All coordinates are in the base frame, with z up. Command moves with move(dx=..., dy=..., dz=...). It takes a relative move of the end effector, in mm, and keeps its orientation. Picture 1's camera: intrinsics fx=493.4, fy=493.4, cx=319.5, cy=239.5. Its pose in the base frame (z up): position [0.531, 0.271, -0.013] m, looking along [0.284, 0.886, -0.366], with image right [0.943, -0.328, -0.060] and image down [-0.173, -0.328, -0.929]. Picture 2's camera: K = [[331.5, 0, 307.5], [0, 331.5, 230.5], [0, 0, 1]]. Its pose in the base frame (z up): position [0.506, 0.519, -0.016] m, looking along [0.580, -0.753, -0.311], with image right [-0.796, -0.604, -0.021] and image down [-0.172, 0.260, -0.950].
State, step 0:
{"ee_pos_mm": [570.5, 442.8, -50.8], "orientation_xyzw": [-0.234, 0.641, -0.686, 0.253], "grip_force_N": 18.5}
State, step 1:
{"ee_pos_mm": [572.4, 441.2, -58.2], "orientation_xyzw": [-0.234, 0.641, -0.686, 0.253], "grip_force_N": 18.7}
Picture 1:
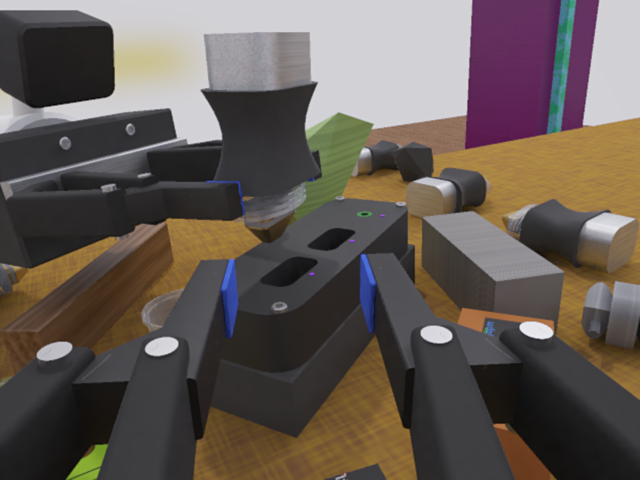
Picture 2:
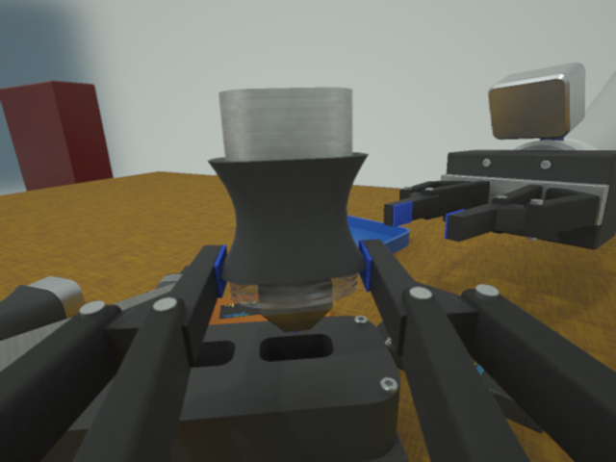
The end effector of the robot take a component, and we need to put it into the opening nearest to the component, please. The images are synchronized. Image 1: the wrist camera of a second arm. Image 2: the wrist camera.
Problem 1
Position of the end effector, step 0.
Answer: [570.5, 442.8, -50.8]
